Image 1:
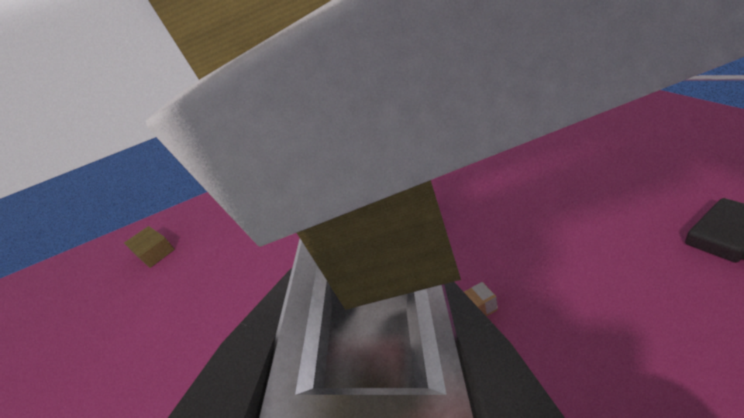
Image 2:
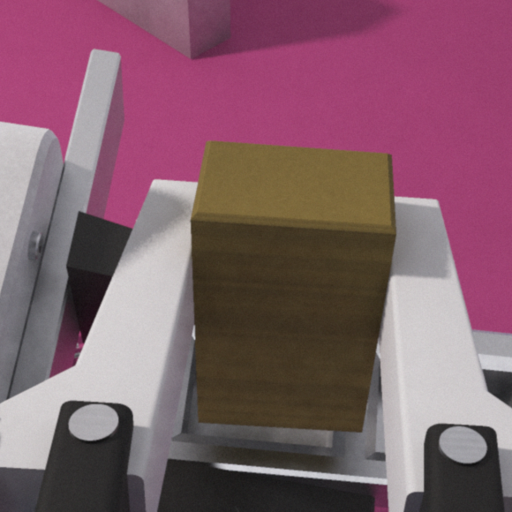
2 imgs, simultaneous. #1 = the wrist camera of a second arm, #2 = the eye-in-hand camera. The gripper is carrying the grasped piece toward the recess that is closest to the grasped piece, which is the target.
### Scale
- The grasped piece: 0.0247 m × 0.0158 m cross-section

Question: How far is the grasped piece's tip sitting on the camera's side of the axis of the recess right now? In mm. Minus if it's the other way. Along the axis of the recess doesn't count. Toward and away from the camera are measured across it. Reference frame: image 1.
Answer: -3
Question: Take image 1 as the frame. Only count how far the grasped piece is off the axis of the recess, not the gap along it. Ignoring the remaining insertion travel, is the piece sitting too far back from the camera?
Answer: Yes.
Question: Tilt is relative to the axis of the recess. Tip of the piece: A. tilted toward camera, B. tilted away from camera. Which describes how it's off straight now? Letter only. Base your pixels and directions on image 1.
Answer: B
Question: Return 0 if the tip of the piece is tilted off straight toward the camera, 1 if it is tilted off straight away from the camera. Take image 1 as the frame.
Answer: 1
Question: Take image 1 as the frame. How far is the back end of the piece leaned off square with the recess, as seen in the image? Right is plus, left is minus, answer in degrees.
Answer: -20°
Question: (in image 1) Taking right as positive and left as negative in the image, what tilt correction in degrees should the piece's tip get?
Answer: -20°
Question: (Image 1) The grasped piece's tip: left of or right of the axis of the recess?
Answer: Right
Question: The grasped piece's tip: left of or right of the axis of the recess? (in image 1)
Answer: Right
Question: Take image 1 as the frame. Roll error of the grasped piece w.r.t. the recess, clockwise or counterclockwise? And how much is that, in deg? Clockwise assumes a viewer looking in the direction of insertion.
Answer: Counterclockwise, 1°
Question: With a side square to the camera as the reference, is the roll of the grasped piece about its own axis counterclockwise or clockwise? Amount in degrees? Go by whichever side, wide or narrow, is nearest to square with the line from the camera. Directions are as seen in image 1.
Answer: Clockwise, 10°
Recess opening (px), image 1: (369, 308)
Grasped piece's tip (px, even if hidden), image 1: (394, 237)
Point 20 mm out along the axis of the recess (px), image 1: (370, 214)
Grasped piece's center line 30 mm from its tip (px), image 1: (314, 49)
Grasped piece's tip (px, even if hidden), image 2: (283, 388)
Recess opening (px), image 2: (262, 388)
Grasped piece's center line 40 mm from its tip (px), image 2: (296, 192)
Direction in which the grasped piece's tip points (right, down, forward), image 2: [-0.07, 0.73, 0.68]
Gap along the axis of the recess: 13 mm
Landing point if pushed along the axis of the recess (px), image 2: (278, 412)
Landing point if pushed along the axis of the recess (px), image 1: (391, 294)
